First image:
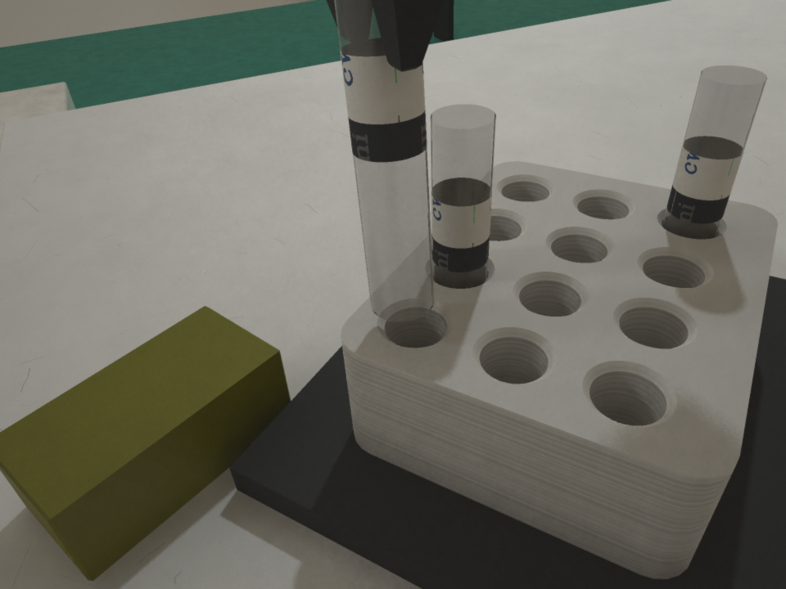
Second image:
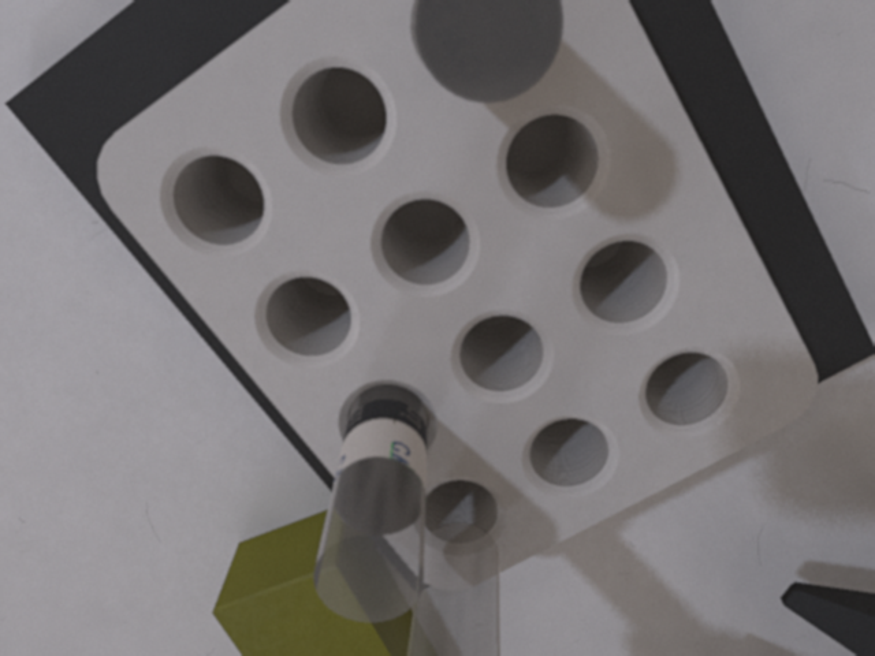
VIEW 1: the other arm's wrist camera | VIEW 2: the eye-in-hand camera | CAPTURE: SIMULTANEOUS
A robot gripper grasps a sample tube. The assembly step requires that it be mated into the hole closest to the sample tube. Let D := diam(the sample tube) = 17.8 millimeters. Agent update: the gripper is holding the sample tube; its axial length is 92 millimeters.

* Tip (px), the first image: (402, 305)
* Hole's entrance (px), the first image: (415, 321)
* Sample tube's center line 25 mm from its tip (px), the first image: (396, 226)
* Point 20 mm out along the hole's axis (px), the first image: (413, 265)
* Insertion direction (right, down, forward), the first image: [0.05, 0.79, 0.61]
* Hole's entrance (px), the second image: (459, 517)
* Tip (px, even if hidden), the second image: (460, 551)
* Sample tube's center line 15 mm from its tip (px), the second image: (457, 597)
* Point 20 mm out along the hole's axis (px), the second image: (462, 574)
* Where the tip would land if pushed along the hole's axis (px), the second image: (459, 530)
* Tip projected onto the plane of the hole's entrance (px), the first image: (403, 326)

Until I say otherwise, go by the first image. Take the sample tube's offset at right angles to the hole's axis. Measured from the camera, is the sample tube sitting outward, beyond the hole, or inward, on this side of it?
Inward

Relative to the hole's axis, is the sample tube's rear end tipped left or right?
Left

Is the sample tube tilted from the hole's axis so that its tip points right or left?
Right

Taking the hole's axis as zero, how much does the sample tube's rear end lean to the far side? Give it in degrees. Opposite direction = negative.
3.6

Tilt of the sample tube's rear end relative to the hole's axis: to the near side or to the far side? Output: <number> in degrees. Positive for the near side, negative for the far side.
-3.6
